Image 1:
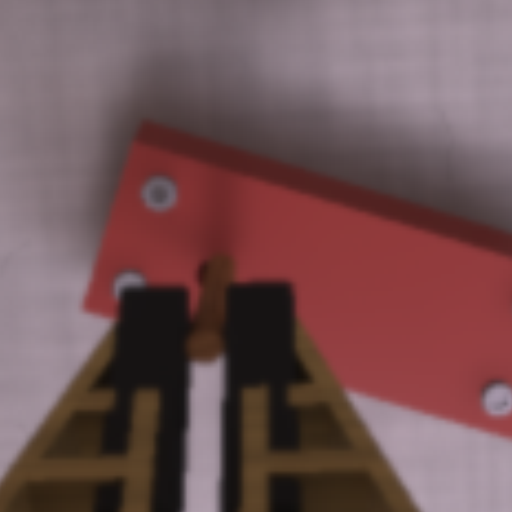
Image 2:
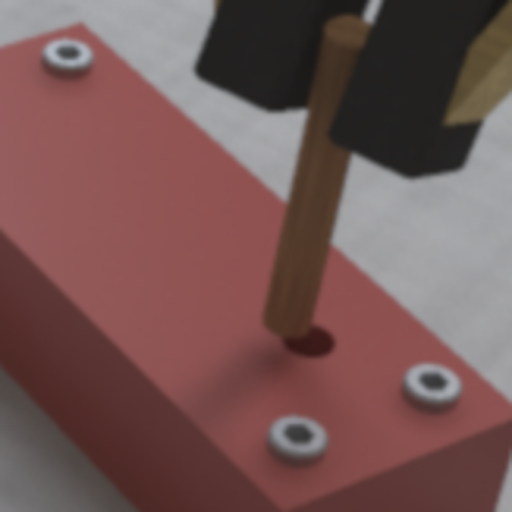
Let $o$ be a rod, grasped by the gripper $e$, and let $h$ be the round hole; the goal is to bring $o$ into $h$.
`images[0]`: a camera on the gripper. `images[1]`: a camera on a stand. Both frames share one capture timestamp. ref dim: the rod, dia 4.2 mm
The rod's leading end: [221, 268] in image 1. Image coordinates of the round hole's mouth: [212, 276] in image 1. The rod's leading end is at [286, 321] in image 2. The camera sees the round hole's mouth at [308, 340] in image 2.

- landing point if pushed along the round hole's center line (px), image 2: [281, 343]
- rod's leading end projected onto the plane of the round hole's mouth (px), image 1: [222, 262]

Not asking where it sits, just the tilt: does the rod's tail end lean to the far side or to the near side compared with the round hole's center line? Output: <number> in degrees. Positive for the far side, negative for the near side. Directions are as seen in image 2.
-1
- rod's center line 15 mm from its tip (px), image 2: [319, 178]
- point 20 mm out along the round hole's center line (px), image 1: [204, 330]

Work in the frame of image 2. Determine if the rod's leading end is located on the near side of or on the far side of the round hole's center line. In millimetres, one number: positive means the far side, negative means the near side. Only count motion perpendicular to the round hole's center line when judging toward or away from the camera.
-1

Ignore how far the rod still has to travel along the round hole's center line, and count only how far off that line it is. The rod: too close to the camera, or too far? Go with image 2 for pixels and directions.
Too close

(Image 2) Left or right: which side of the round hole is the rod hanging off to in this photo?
left

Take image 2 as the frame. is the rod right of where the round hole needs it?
no
